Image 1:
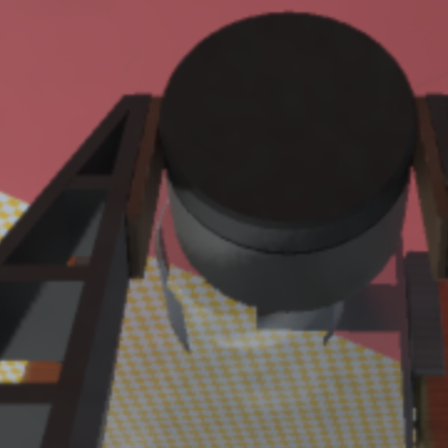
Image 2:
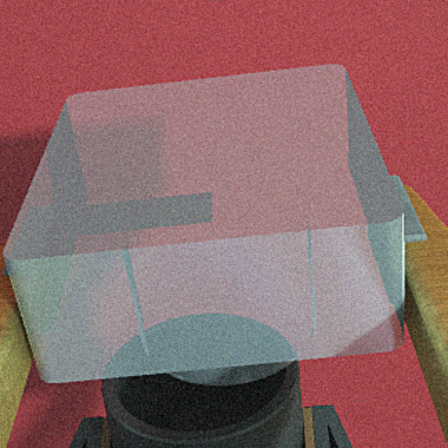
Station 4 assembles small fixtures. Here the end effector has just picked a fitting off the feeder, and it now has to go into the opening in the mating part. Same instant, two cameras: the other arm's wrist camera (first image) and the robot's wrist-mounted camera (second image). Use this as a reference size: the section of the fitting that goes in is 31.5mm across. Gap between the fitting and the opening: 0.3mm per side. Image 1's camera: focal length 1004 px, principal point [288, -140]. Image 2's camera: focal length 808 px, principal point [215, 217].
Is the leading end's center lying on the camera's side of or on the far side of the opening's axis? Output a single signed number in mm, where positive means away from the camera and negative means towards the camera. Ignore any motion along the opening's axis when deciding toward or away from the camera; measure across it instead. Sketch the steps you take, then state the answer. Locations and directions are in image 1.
Image 1: leading end at [250, 228], opening at [288, 198]
Image 2: leading end at [228, 328], opening at [199, 370]
Let g be the gap along the axis, d the offset away from image 1's camera, and s the offset to the right in image 1
s ≈ -6.2 mm
In image 1 it looks 4.6 mm out along the axis: 0.51 g - 0.86 d - 0.03 s = 4.6
In image 2 it looks 6.6 mm out along the axis: 0.78 g + 0.62 d + 0.11 s = 6.6
Solving: g = 9.1 mm, d = 0.3 mm
Answer: 0.3
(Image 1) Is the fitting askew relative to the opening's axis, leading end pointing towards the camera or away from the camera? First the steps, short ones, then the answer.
Leading end at [250, 228]
30 mm back along its center line: [258, 317]
If it were straight, that would be at [254, 313]
The difference has a component of 4.9 px towards the camera
At about 5.43 px/mm, that's 4.9 / 5.43 = 0.9 mm
Its tail end leans asin(0.9 / 30) = 2° that way, so its leading end points away from the camera
Answer: away
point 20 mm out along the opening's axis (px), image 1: [288, 261]
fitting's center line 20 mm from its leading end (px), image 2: [215, 234]
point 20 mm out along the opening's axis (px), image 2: [187, 279]
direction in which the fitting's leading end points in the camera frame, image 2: [0.12, 0.86, 0.50]
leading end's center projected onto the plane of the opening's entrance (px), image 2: [233, 368]
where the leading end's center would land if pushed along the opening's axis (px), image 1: [249, 198]
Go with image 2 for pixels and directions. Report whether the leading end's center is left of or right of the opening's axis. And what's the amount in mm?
6.2 mm right
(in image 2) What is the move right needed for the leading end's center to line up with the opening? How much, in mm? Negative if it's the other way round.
-6.2
